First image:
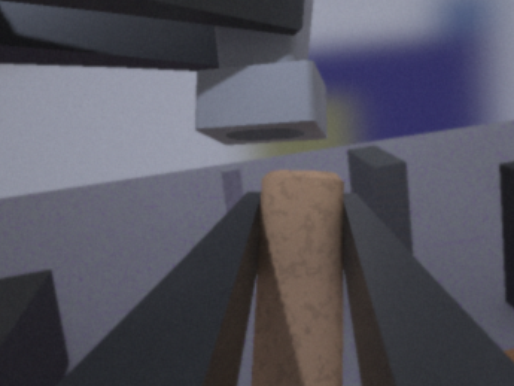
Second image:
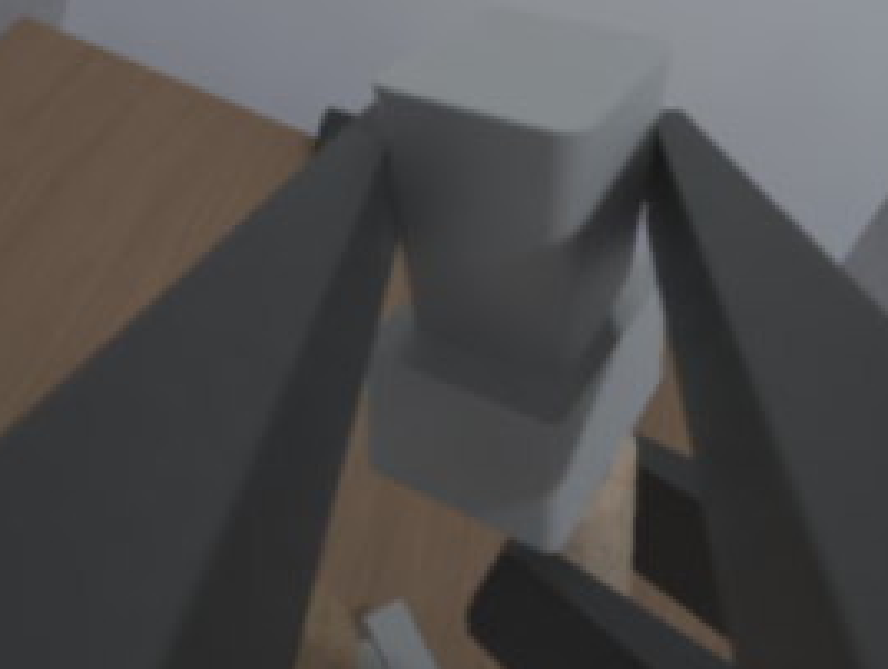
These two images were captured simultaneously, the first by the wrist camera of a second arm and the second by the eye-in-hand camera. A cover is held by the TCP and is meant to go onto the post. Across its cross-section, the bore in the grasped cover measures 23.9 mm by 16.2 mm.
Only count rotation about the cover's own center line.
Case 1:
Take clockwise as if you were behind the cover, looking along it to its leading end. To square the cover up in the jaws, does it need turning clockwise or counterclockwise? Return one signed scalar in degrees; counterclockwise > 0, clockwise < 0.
+27
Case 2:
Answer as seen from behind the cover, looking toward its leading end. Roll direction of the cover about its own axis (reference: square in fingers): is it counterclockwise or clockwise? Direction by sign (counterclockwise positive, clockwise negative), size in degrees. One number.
-27
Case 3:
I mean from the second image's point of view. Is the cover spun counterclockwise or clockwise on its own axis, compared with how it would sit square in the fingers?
clockwise
